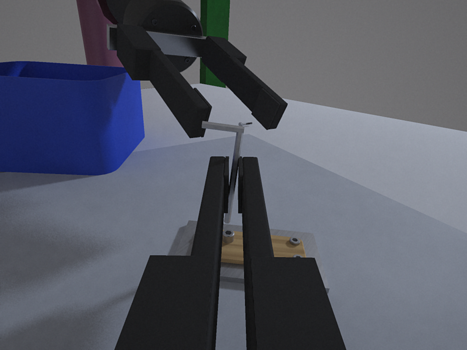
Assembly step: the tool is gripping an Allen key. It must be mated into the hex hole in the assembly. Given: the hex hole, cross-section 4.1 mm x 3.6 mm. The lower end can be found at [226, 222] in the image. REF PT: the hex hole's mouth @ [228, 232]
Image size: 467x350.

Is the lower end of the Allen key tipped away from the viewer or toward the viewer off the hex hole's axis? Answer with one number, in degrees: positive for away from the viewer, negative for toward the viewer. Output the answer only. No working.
-4

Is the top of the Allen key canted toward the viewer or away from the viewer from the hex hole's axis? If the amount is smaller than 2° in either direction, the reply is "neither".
Away

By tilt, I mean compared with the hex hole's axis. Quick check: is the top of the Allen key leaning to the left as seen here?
No.

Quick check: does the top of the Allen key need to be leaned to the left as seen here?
Yes.

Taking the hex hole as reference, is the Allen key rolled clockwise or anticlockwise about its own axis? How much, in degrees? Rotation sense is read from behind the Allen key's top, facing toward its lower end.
Hard to tell from this view: somewhere between 24° clockwise and 38° anticlockwise. A closer look or another angle would help.

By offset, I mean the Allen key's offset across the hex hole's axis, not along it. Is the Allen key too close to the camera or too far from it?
Too close

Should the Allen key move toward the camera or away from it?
away
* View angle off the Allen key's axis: 57°
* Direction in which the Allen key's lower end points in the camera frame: [-0.13, 0.91, 0.38]
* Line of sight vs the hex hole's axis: 52°
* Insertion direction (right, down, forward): [-0.07, 0.90, 0.44]
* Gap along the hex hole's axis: 9.4 mm
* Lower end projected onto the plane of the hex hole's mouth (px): [226, 235]
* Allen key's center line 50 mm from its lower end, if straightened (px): [232, 137]
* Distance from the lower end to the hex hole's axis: 2.9 mm
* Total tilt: 5°
